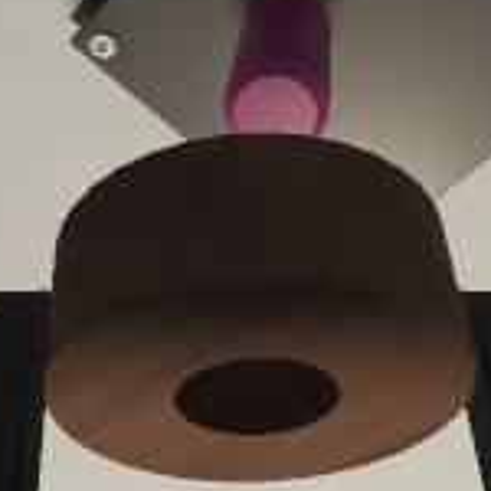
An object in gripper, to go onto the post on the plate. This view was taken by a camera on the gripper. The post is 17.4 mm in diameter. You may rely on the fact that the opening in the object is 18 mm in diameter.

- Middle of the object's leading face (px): (246, 262)
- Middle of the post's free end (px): (275, 114)
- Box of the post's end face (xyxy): [234, 76, 316, 150]
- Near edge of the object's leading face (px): (278, 130)
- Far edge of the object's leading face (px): (224, 357)
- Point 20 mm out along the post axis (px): (266, 175)
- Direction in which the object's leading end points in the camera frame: [0.00, -0.78, 0.62]
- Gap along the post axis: 45 mm
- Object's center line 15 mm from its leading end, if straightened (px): (234, 342)
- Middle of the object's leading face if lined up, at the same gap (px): (252, 277)
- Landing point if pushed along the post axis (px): (270, 102)

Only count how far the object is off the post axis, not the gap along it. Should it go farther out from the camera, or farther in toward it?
Farther out from the camera, 2 mm.

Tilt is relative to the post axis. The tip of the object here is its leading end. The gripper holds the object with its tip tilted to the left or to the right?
The tip is tilted to the left.

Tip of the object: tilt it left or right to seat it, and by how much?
Right by 10°

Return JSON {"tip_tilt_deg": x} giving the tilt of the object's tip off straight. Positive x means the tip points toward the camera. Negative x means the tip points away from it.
{"tip_tilt_deg": 19}

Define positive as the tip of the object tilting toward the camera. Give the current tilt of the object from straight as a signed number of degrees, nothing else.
19
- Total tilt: 21°
